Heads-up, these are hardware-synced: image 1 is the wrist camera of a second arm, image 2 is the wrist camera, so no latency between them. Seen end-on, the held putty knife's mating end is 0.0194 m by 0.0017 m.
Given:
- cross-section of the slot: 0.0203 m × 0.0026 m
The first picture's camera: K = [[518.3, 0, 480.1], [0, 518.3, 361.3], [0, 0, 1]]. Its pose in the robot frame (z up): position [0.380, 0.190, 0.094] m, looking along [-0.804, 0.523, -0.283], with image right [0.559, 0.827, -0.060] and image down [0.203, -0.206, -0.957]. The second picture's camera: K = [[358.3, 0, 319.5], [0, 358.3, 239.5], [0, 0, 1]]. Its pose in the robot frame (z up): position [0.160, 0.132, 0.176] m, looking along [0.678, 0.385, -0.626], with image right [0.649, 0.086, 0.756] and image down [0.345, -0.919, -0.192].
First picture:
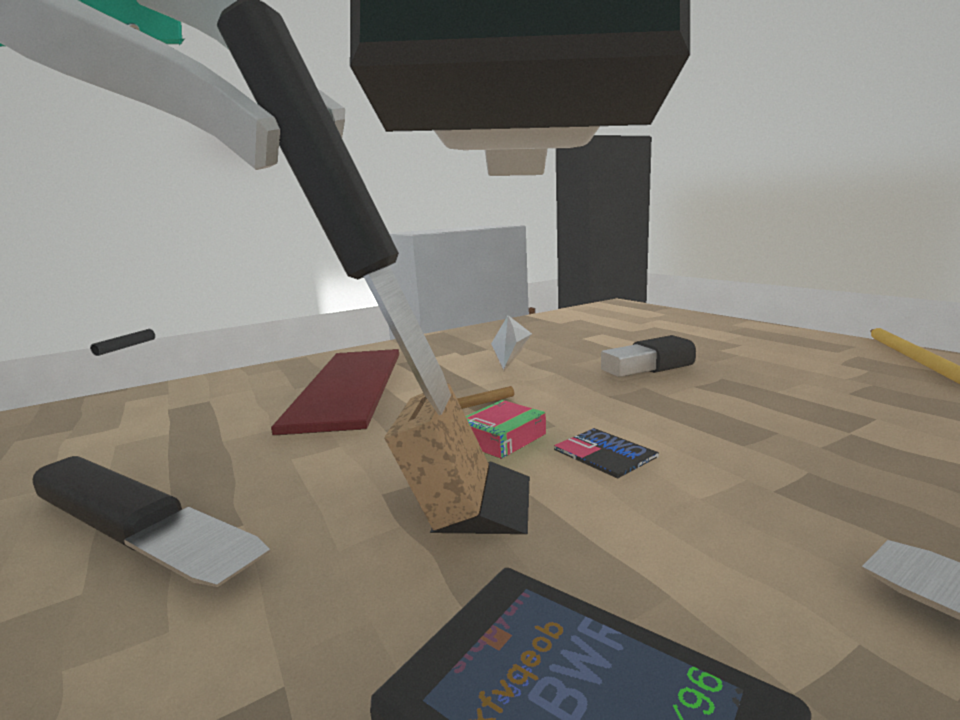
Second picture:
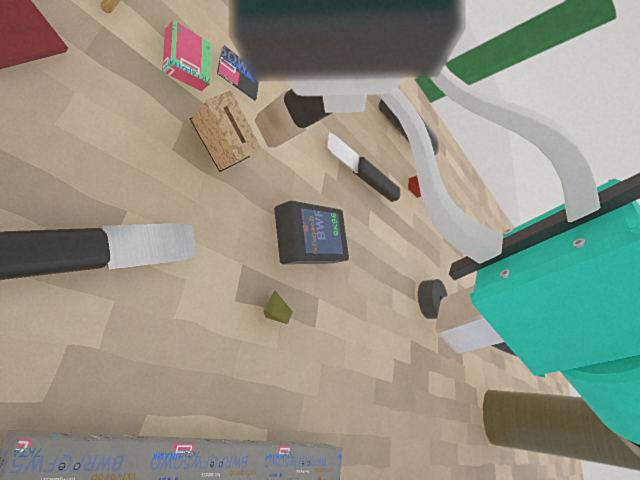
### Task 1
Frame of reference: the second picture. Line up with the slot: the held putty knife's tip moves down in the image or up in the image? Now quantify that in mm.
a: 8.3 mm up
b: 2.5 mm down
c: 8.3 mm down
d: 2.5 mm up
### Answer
d
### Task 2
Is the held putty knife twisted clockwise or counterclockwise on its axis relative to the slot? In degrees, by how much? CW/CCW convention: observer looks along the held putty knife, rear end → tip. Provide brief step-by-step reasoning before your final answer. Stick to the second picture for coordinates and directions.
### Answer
Across its tip, its midline runs from [255, 120] to [268, 147]
Matched to the slot, that would run from [255, 120] to [268, 147]
So it's rolled about 0°
So: 0 deg
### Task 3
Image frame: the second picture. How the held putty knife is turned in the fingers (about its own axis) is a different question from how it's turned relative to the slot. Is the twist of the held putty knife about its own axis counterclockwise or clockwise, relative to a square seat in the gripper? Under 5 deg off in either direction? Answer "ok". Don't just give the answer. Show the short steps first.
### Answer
Across its tip, its midline runs from [255, 120] to [268, 147]
Square in the fingers, that would run from [262, 119] to [261, 148]
So it's rolled about 31° counterclockwise
So: counterclockwise
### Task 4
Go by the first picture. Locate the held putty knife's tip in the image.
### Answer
[445, 404]
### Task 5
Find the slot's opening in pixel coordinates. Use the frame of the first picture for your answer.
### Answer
[418, 407]
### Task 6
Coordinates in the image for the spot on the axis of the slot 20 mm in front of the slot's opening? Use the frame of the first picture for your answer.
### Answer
[390, 352]
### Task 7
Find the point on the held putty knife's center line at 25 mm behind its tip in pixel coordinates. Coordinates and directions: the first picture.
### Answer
[407, 329]
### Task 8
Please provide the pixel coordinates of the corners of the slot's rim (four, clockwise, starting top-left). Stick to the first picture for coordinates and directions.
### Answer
[422, 397], [428, 395], [415, 418], [407, 421]
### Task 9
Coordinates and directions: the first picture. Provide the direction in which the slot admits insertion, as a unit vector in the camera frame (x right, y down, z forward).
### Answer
[0.41, 0.88, 0.22]
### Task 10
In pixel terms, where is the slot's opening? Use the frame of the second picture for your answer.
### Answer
[234, 125]
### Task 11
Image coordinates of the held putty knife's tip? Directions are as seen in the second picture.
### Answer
[262, 134]
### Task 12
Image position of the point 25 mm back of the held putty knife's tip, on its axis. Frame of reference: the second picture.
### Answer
[281, 121]
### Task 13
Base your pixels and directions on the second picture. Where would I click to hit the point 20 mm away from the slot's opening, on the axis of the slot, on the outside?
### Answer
[248, 113]
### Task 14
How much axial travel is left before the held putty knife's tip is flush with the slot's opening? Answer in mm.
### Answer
0.5 mm
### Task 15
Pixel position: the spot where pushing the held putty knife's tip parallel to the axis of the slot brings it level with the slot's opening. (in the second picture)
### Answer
[261, 134]
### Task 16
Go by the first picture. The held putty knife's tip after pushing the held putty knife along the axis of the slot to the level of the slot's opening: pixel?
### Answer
[446, 406]
